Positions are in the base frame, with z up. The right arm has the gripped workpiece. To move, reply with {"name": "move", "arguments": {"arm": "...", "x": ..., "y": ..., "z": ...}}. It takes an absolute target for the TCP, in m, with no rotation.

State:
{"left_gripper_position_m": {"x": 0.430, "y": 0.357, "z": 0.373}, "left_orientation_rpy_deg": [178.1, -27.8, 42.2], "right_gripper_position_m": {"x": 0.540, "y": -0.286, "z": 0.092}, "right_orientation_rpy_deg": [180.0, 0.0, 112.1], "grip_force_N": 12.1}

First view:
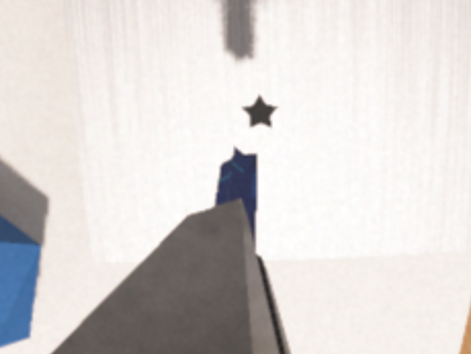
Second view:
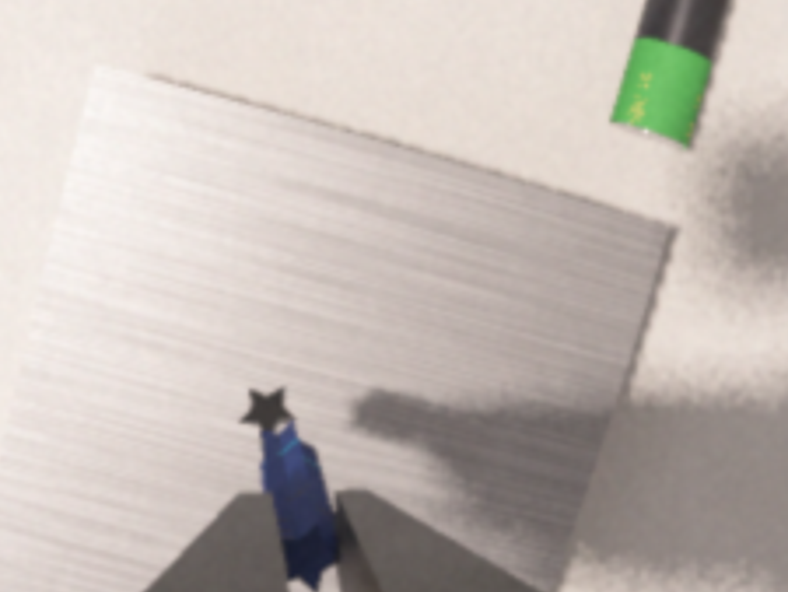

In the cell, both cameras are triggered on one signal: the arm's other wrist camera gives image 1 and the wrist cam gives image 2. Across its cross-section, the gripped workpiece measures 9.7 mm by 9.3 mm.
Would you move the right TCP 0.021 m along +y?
{"name": "move", "arguments": {"arm": "right", "x": 0.540, "y": -0.265, "z": 0.092}}
